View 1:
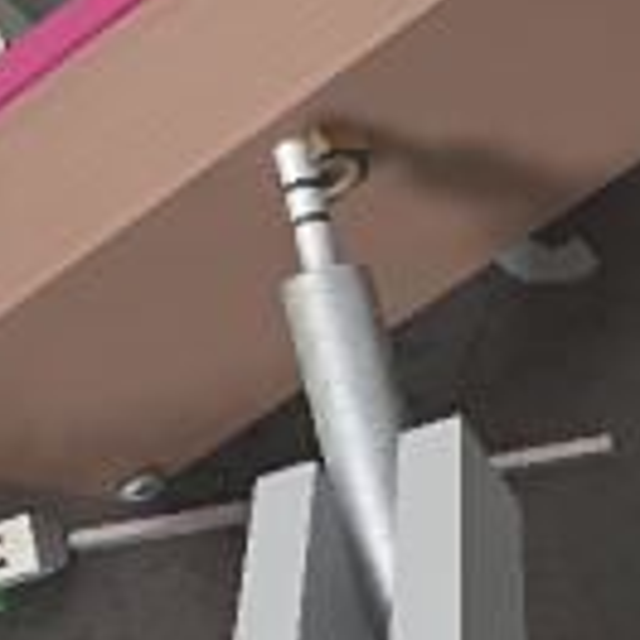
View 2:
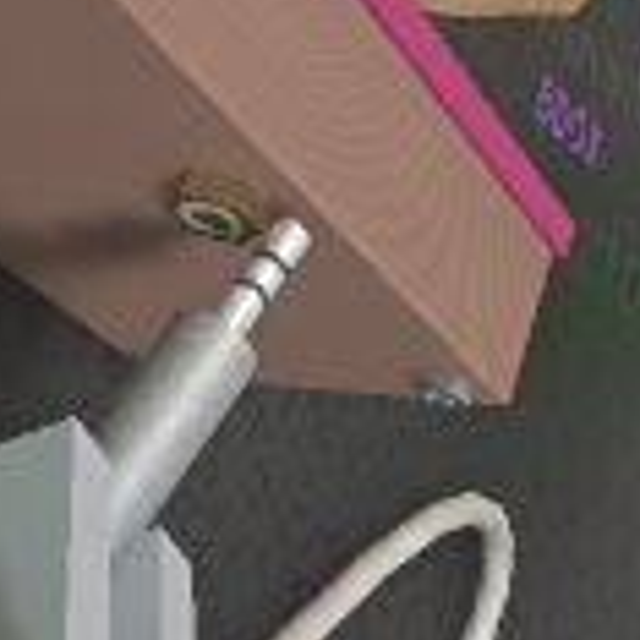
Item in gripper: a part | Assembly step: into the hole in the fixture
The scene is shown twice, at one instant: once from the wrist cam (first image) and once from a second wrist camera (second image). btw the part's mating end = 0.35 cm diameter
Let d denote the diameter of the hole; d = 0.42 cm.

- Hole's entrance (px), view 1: [329, 177]
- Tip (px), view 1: [291, 143]
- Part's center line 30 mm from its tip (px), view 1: [368, 441]
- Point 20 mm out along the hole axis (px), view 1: [416, 334]
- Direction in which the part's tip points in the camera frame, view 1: [-0.26, -0.96, 0.11]
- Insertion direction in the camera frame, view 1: [-0.48, -0.84, 0.26]
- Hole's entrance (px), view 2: [211, 219]
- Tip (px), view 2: [295, 229]
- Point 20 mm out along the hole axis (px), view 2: [143, 411]
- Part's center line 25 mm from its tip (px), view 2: [148, 436]
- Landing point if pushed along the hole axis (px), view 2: [297, 224]
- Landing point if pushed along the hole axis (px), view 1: [289, 139]
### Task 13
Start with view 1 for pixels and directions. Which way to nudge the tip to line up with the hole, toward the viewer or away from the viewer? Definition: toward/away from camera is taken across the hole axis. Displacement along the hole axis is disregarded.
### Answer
Away
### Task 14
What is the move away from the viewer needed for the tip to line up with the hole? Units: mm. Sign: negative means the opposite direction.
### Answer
+9.5
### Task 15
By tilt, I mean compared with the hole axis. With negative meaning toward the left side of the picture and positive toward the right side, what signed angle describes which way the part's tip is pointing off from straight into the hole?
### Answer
+14°
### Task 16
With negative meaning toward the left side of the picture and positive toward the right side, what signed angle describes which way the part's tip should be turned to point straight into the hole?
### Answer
-14°
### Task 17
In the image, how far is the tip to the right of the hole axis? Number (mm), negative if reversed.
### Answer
-1.6
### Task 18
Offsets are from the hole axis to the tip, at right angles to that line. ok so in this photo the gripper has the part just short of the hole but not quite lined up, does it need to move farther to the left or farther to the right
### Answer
farther to the right
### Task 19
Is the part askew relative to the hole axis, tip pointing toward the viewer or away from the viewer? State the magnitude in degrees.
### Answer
Toward, 9°
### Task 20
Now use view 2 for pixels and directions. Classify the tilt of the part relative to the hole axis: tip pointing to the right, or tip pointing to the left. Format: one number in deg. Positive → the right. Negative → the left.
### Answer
+15
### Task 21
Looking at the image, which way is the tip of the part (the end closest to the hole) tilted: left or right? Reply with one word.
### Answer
right
